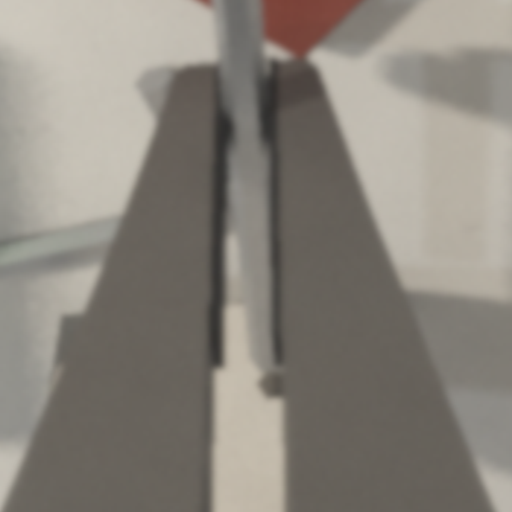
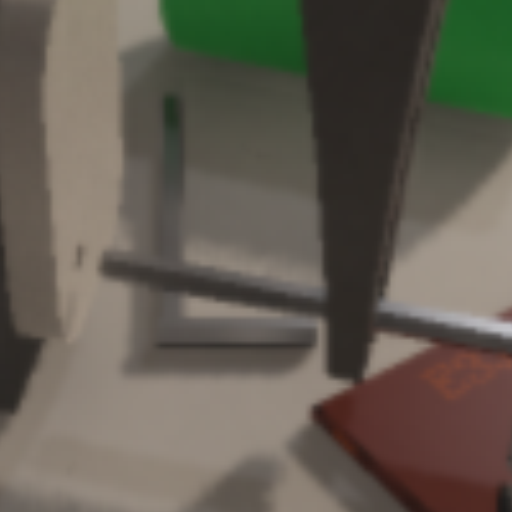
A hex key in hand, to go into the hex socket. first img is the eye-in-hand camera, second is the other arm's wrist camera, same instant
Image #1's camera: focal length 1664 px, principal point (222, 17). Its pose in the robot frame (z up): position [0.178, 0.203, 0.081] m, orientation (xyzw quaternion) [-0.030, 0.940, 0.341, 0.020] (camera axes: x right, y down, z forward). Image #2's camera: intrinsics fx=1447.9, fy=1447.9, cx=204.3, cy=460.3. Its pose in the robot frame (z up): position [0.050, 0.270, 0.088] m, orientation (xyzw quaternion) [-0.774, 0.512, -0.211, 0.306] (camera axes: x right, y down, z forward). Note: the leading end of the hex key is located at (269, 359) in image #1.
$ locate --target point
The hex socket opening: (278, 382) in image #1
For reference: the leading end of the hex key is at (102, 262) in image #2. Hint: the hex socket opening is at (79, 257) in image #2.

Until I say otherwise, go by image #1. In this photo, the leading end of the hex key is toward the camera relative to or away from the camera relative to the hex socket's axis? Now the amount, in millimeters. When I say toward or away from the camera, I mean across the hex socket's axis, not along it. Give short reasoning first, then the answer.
Image #1: leading end at (269, 359), hex socket at (278, 382)
Image #2: leading end at (102, 262), hex socket at (79, 257)
Let g be the gap along the axis, d the offset away from image #1's camera, and s the offset to the right in image #1
s ≈ -0.3 mm
In image #1 it looks 2.4 mm out along the axis: 0.63 g + 0.78 d = 2.4
In image #2 it looks 2.8 mm out along the axis: 0.98 g + 0.17 d - 0.13 s = 2.8
Solving: g = 2.7 mm, d = 0.9 mm
=> 0.9 mm away
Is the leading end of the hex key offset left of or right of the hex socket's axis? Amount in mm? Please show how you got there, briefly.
Leading end at (269, 359), hex socket at (278, 382)
Gap along the axis ≈ 2.7 mm
Pushed straight in, it lands at (273, 376)
Its miss has a component of 3.4 px left
Scale that way ≈ 10.16 px/mm
Offset = 3.4 / 10.16 = 0.3 mm
=> 0.3 mm left
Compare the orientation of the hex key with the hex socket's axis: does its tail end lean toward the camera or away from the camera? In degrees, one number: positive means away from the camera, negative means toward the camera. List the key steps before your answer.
If it were straight, the hex key would be seen about 40° from end-on
It's seen about 39° from end-on
Its tail end leans 40 - 39 = 1° toward the camera, so its leading end points away from the camera
=> -1
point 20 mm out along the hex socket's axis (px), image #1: (245, 245)
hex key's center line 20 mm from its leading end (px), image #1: (256, 218)
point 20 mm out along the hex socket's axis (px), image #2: (243, 278)
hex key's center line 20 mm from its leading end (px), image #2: (262, 293)
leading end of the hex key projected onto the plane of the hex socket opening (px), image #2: (81, 259)
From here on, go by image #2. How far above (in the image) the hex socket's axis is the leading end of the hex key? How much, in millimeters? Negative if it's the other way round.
-0.3
